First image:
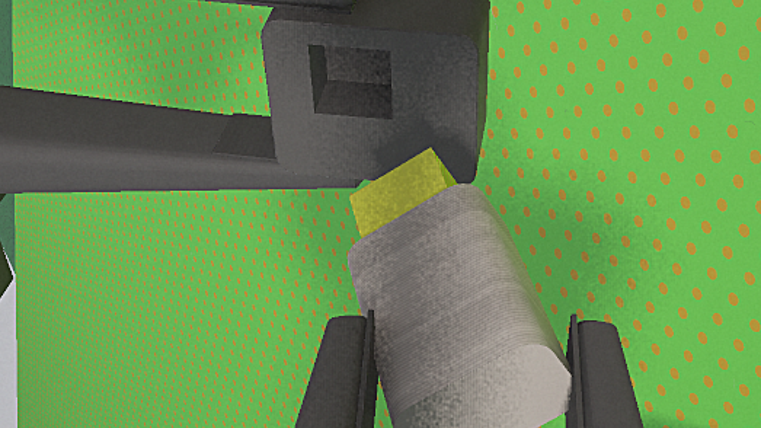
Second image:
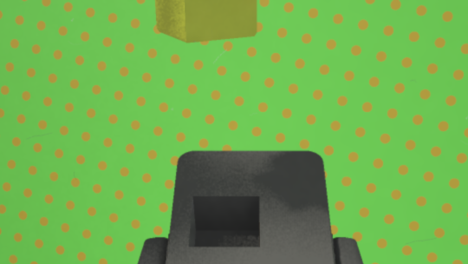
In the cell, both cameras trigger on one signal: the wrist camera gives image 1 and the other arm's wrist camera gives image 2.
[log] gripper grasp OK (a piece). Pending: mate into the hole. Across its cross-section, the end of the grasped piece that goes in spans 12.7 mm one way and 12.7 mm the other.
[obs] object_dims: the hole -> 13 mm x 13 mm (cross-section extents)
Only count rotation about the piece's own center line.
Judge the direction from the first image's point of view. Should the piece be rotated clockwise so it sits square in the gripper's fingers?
Yes
